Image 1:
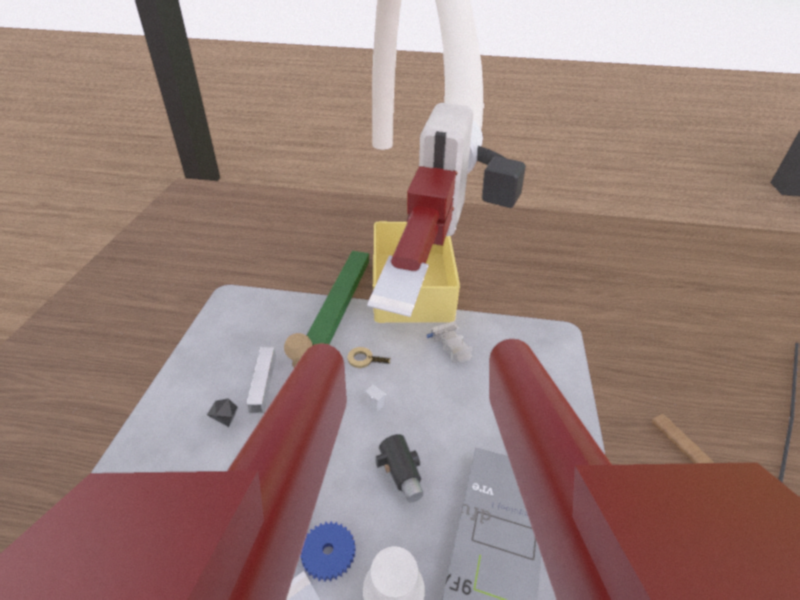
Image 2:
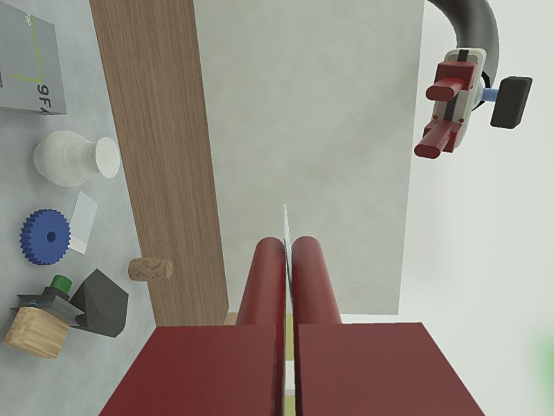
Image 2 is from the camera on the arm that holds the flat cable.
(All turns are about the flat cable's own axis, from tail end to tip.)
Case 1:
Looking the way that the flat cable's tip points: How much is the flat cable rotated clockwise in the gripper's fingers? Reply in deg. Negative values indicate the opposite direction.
-4.3
